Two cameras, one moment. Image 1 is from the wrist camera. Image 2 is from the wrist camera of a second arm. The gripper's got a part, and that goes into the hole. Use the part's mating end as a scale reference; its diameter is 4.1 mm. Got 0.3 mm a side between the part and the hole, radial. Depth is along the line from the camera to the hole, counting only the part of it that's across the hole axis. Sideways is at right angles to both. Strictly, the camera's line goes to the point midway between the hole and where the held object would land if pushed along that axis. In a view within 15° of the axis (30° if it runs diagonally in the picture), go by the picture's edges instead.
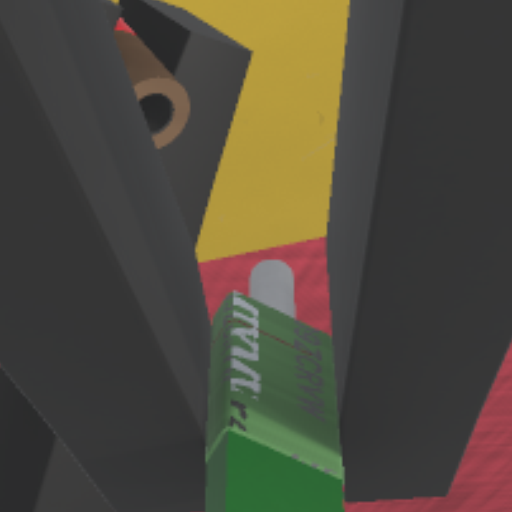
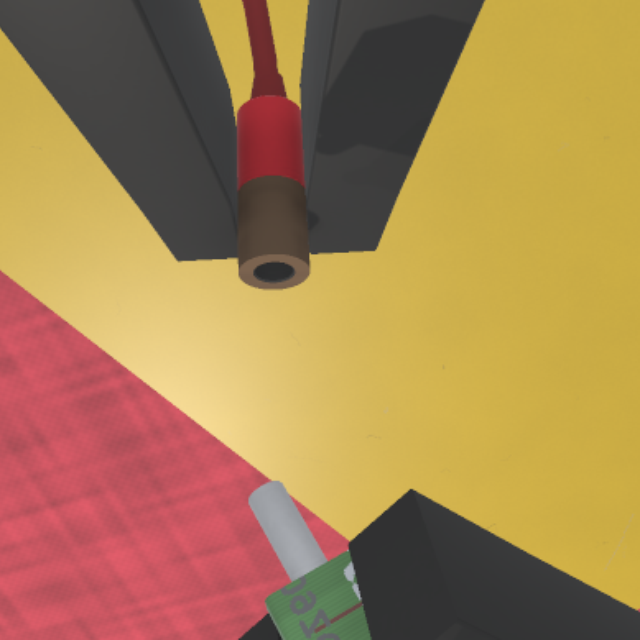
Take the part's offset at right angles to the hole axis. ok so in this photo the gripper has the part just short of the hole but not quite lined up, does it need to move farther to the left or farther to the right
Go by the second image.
farther to the right
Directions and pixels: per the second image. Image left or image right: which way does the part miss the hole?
Image left
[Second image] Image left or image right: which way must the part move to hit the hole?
Image right
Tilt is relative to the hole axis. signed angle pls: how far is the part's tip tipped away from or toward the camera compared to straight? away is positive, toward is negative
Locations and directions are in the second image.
+7°
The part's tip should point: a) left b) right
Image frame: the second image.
b
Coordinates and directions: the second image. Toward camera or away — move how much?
2 mm away from the camera.
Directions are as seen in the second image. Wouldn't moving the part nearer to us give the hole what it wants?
No
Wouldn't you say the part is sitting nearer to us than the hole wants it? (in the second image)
Yes
